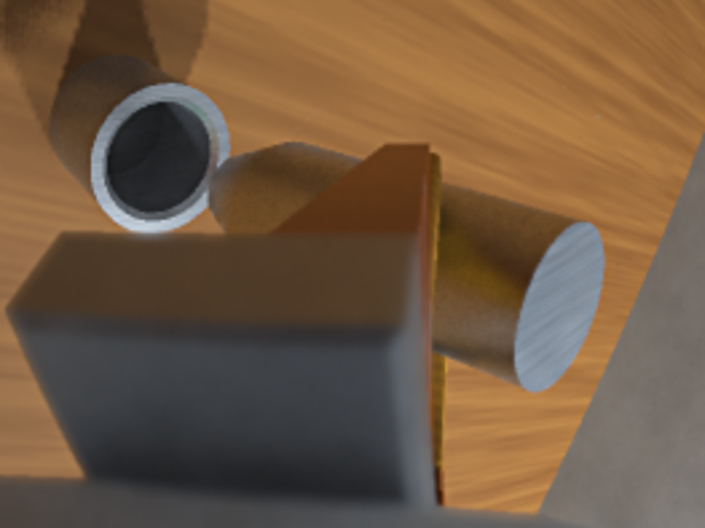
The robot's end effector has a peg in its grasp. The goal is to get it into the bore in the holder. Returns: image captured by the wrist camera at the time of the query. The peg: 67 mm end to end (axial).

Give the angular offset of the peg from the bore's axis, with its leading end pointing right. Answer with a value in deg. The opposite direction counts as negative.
-9
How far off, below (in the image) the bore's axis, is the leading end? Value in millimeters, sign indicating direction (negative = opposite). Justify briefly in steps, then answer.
Leading end at (235, 190), bore at (162, 160)
Gap along the axis ≈ 32.1 mm
Pushed straight in, it lands at (164, 140)
Its miss has a component of 18.2 px toward the top of the picture
Scale that way ≈ 4.3 px/mm
Offset = 18.2 / 4.3 = 4.2 mm
So: -4.2
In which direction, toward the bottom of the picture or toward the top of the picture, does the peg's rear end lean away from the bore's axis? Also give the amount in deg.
Up, 3°
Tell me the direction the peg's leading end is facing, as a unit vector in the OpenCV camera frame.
[-0.81, -0.22, 0.54]
